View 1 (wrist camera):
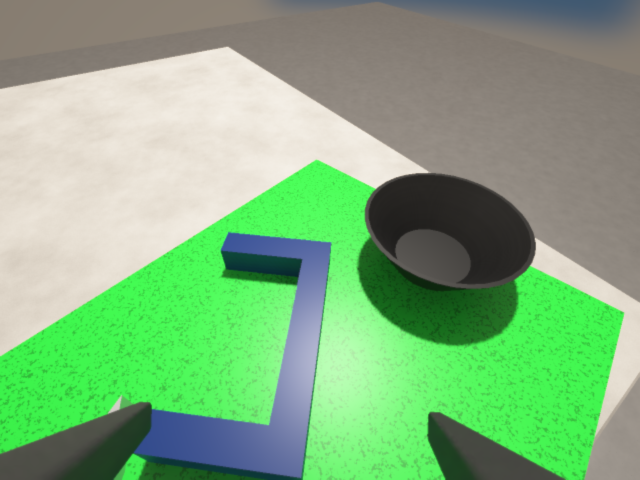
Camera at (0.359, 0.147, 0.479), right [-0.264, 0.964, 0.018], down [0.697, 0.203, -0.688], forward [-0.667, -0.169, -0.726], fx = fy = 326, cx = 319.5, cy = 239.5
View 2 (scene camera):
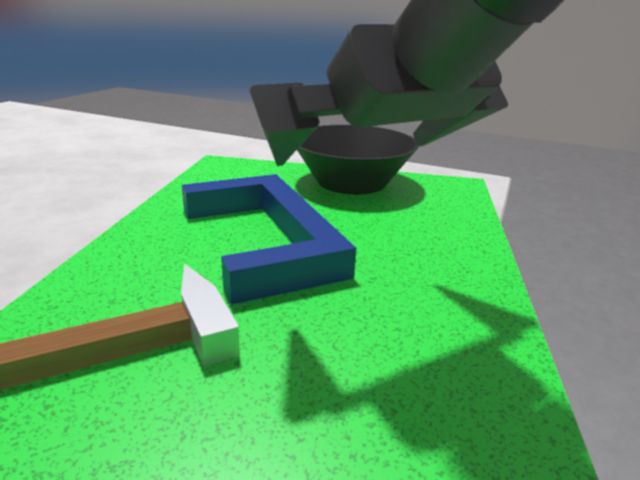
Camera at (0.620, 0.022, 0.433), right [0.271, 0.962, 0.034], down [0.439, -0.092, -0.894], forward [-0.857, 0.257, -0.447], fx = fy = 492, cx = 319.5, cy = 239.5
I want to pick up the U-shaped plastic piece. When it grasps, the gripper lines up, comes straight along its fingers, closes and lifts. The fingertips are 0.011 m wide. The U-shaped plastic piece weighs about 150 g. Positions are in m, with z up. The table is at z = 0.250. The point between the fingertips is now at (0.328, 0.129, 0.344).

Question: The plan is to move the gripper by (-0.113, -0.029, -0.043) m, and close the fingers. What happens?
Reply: The fingers miss it, and close on air.

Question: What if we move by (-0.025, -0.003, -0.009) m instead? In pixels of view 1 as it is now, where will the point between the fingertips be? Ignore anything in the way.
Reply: (301, 364)

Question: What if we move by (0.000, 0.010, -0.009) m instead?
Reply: (313, 434)

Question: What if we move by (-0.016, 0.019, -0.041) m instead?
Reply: (341, 421)

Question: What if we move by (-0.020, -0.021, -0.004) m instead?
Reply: (259, 359)

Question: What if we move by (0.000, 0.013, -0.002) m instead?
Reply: (322, 432)

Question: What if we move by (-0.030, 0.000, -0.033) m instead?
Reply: (312, 375)

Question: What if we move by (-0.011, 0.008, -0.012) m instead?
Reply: (316, 406)
